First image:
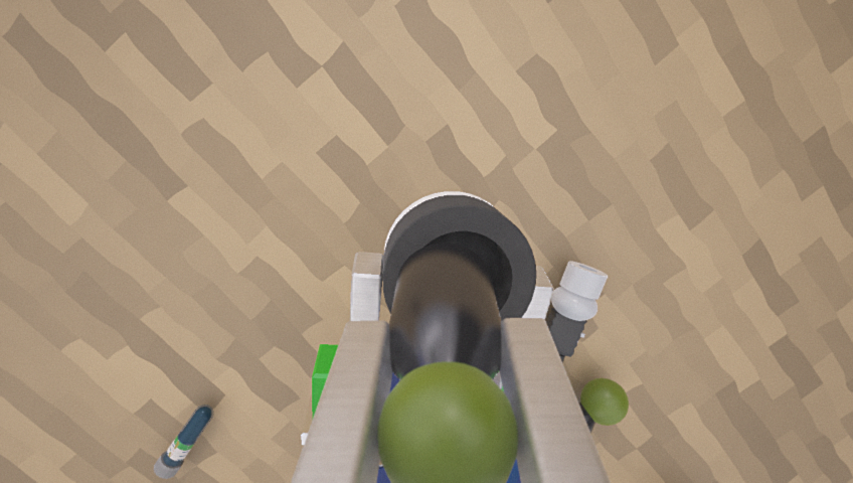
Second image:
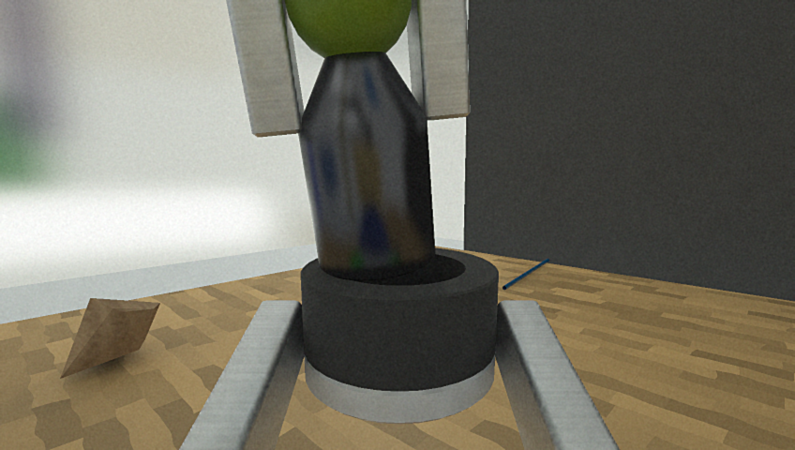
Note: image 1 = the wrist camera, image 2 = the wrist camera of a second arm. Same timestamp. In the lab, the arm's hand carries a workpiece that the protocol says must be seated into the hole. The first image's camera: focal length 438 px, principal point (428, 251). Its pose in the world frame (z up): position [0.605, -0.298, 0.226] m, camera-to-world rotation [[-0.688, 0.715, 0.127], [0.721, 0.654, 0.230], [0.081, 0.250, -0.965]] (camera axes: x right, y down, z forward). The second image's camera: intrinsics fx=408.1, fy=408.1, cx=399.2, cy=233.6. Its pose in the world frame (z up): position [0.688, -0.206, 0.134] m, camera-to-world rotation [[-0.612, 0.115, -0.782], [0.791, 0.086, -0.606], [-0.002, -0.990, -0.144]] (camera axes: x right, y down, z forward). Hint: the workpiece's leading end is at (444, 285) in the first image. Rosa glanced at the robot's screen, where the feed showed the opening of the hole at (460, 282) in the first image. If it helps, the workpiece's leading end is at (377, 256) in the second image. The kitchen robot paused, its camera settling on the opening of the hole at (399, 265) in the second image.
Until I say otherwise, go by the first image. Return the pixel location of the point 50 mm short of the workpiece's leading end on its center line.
(447, 434)
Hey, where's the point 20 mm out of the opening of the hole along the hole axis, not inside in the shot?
(473, 313)
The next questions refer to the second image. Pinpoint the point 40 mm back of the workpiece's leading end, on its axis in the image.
(355, 55)
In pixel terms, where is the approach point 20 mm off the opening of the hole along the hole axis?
(399, 172)
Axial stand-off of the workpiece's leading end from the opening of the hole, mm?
2.1 mm
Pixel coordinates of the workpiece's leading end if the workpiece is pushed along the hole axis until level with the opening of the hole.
(377, 266)
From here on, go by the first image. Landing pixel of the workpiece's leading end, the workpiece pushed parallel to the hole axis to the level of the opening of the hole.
(443, 282)
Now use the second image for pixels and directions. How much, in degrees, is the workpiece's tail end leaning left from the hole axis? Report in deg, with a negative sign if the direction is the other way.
5
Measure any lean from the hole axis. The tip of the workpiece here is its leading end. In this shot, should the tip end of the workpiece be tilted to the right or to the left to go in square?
It should be tilted to the left.
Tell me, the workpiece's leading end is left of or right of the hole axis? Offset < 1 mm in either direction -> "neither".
Left
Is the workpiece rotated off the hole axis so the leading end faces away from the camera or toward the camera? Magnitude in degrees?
Away, 8°
